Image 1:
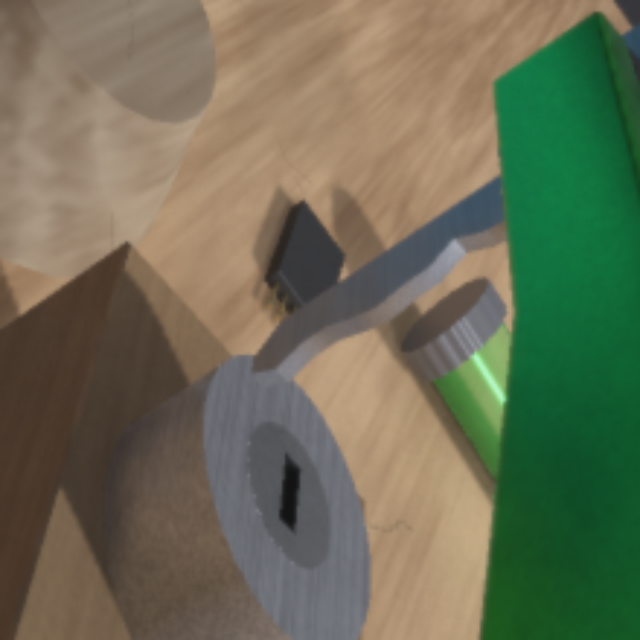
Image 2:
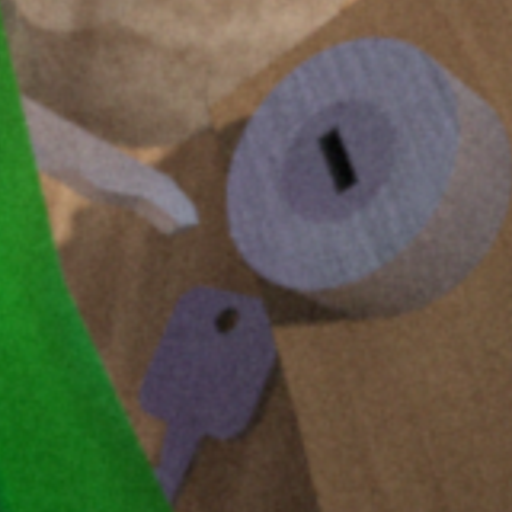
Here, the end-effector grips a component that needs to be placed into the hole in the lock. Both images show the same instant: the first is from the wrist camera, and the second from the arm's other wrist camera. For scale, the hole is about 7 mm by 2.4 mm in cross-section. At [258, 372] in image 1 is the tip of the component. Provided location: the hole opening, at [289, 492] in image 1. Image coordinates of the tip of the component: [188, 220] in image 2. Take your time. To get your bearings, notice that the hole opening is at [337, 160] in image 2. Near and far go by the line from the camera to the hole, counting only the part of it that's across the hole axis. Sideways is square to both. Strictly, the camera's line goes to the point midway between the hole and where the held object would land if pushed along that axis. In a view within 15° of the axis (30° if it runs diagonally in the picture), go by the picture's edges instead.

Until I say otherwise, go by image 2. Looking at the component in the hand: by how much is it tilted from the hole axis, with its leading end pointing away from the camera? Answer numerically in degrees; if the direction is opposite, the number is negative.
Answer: 0

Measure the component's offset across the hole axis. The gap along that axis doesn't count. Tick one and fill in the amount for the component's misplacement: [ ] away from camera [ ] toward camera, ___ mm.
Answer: Away from camera, 6.1 mm

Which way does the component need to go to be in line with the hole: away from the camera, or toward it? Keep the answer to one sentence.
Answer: It needs to go toward the camera.
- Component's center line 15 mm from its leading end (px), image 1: [386, 286]
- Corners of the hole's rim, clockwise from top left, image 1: [285, 452], [300, 469], [294, 535], [278, 518]
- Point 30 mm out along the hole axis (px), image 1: [543, 329]
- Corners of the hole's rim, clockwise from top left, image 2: [317, 139], [337, 125], [359, 182], [338, 196]
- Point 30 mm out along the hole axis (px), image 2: [138, 31]
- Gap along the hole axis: 6.9 mm
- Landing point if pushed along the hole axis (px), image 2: [230, 241]
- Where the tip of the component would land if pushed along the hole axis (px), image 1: [201, 410]

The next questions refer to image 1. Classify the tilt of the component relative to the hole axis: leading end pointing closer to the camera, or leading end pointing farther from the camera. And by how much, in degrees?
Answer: 0°
